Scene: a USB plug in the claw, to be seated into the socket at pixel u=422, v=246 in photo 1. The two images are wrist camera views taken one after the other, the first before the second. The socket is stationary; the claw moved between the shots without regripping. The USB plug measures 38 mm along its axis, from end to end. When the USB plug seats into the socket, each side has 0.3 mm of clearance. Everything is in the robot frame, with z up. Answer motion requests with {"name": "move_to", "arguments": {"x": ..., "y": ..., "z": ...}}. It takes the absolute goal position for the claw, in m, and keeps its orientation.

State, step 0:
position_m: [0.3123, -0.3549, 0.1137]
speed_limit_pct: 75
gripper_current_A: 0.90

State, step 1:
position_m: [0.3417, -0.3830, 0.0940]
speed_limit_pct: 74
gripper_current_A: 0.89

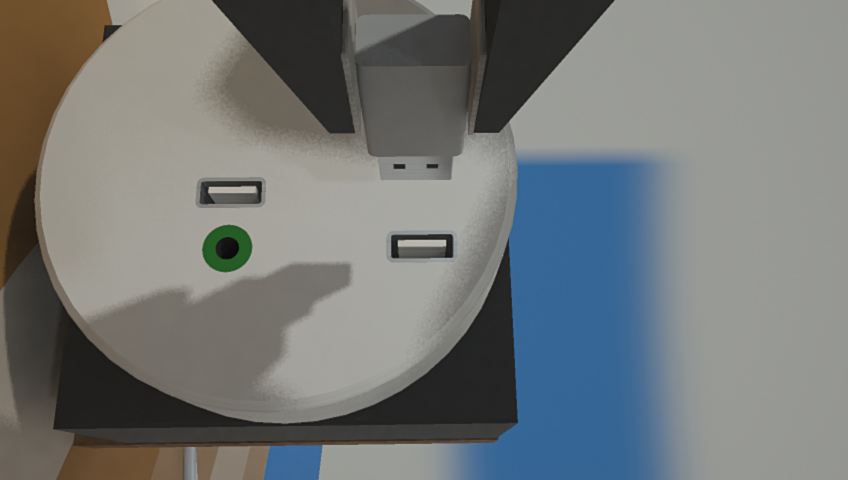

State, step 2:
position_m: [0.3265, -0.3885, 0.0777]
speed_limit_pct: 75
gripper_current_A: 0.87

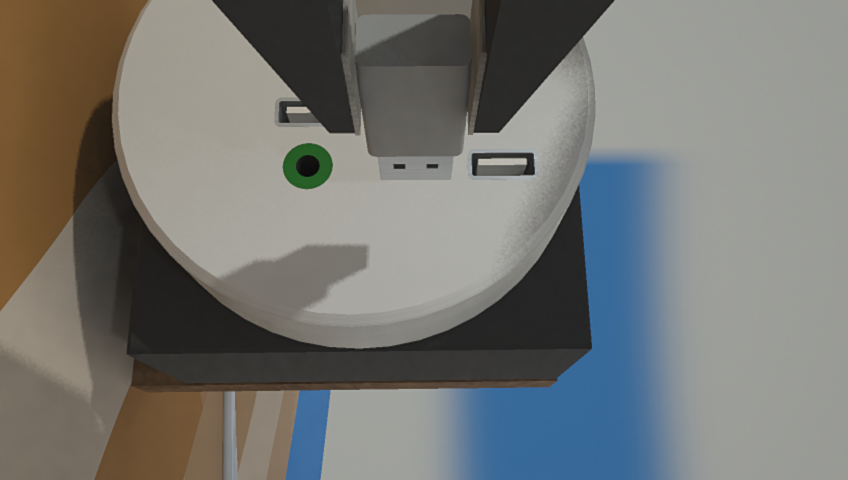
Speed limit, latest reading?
75%
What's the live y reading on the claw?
-0.3885
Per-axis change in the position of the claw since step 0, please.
[0.0142, -0.0336, -0.0360]
